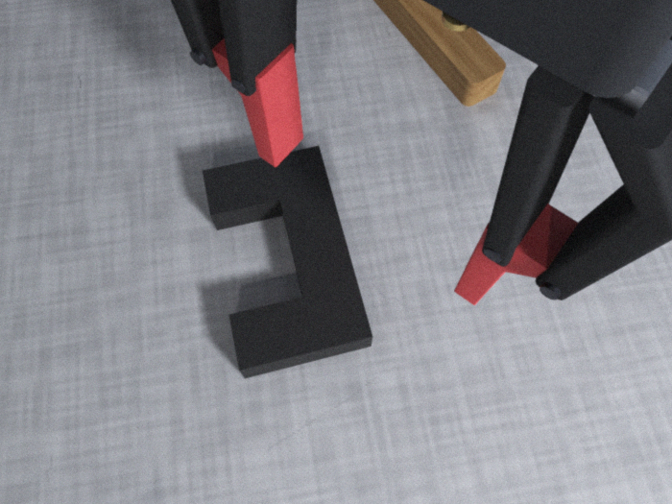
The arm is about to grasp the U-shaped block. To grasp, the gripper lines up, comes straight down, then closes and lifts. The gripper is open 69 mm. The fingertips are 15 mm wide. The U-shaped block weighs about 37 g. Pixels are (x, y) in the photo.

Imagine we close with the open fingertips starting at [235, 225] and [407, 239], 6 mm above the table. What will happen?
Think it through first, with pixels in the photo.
Way in: a finger hits the U-shaped block at [235, 201].
Answer: A finger hits the U-shaped block on the way in.
